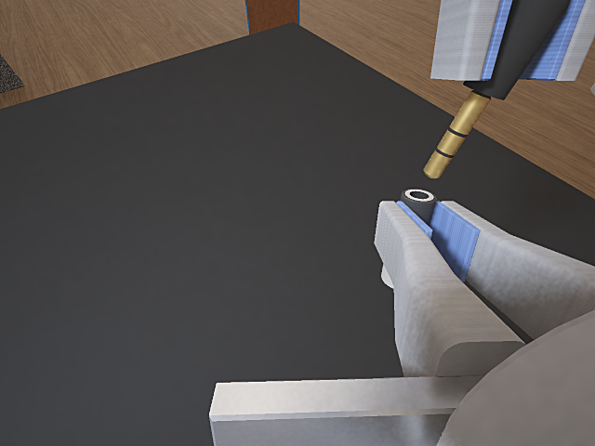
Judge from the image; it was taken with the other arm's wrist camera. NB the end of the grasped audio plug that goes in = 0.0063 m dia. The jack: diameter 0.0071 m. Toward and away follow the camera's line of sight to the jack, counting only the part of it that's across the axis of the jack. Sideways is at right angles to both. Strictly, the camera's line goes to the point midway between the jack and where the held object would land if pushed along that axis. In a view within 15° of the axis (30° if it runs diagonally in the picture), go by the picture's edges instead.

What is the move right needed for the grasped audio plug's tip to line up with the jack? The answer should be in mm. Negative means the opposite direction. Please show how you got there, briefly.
Tip at (430, 175), jack at (419, 195)
Gap along the axis ≈ 7.7 mm
Pushed straight in, it lands at (425, 194)
Its miss has a component of 5.9 px right
Scale that way ≈ 2.84 px/mm
Offset = 5.9 / 2.84 = 2.1 mm
Answer: -2.1
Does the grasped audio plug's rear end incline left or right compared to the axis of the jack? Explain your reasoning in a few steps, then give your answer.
Tip at (430, 175)
50 mm back along its center line: (531, 14)
If it were straight, that would be at (472, 6)
The difference has a component of 62.2 px right
At about 4.26 px/mm, that's 62.2 / 4.26 = 14.6 mm
Its rear end leans asin(14.6 / 50) = 17° that way, so its tip points left
Answer: right
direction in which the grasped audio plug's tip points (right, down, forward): [-0.27, 0.76, 0.60]
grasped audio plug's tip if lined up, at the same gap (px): (423, 175)
